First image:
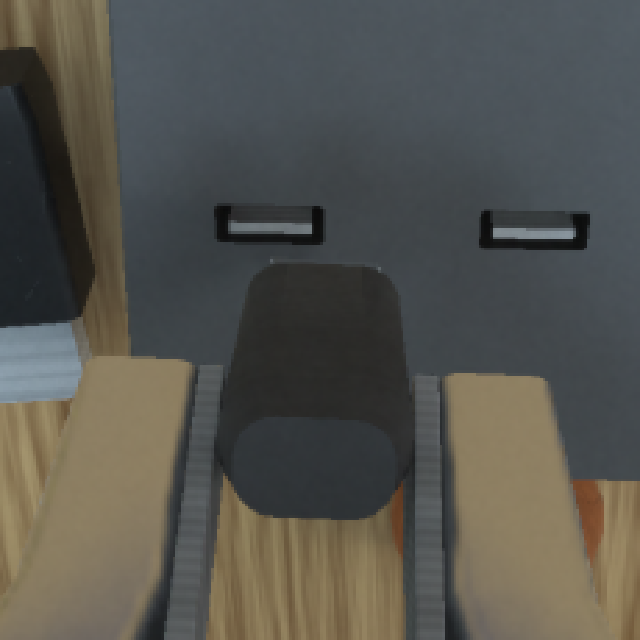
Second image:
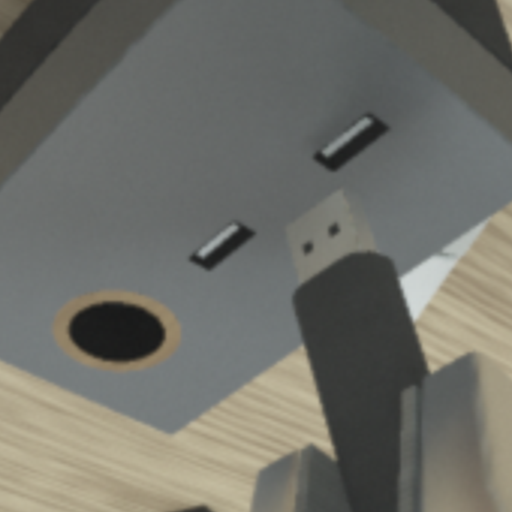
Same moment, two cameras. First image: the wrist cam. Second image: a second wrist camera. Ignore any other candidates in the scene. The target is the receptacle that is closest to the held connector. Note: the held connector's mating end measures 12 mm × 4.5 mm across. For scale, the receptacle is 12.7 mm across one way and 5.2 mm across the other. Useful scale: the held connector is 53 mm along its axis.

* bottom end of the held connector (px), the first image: [323, 278]
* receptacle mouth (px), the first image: [269, 224]
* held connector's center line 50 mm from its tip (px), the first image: [314, 454]
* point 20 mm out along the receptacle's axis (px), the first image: [256, 319]
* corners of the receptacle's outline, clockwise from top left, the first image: [214, 203], [324, 206], [323, 244], [215, 242]
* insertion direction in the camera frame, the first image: [0.01, -0.48, 0.87]
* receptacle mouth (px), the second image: [350, 143]
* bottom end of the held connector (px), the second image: [321, 211]
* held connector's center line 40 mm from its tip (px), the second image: [395, 455]
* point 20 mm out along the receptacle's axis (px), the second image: [362, 236]
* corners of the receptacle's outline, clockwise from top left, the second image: [310, 157], [368, 111], [391, 128], [333, 173]
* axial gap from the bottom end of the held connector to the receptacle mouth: 10.4 mm
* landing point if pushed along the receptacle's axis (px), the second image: [316, 164]
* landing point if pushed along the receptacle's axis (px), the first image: [327, 231]
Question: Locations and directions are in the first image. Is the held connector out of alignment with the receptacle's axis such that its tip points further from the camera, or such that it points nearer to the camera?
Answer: further
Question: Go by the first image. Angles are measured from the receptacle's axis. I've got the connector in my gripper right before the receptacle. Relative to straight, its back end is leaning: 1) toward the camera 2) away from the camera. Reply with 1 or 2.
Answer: 1
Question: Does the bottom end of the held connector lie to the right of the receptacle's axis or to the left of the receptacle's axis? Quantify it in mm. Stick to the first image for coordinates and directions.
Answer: right, 6.8 mm
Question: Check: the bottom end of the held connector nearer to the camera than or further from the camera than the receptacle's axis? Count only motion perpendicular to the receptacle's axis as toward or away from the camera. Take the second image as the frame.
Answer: further
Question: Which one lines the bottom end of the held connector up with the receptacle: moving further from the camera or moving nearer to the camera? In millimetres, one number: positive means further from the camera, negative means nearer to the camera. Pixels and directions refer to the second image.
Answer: -3.7
